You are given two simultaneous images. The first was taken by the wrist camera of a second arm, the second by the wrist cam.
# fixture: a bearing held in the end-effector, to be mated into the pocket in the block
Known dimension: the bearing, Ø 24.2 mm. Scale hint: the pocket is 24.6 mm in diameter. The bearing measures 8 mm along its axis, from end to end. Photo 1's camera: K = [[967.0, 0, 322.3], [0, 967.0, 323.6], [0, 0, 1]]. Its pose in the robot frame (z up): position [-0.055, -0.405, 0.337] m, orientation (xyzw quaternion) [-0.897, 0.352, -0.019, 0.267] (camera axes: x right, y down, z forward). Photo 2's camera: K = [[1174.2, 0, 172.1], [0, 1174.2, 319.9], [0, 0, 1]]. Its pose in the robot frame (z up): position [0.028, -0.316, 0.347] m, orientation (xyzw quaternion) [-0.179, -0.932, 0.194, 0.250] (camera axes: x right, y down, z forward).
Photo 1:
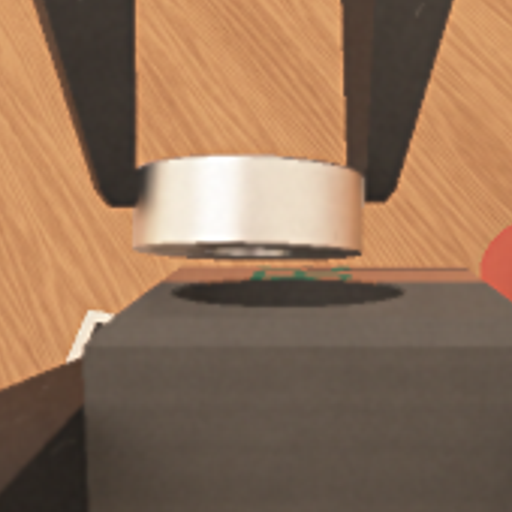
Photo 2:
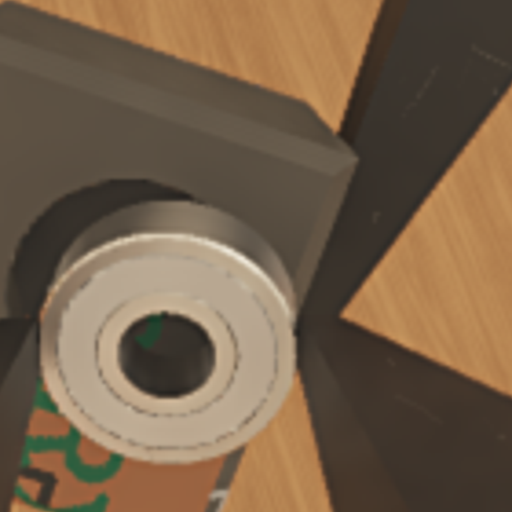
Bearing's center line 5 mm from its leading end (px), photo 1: (249, 205)
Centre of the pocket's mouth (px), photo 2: (128, 301)
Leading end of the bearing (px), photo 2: (171, 315)
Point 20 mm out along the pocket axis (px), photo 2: (121, 369)
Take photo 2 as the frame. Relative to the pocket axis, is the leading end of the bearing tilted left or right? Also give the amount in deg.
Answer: 4° right
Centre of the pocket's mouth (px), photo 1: (289, 290)
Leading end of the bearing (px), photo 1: (248, 252)
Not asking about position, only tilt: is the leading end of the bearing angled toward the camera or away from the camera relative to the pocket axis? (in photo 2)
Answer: Toward
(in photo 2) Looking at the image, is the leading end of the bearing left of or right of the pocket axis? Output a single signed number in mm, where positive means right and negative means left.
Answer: +4.4
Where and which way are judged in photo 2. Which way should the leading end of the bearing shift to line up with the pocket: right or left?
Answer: Left
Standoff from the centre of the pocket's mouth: 4.2 mm
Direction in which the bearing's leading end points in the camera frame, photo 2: [0.06, -0.46, 0.89]
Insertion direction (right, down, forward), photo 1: [0.00, 0.99, 0.17]
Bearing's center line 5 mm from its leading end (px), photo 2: (168, 339)
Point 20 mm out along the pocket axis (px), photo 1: (288, 99)
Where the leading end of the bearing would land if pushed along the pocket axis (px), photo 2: (171, 303)
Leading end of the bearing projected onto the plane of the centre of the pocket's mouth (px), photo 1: (249, 291)
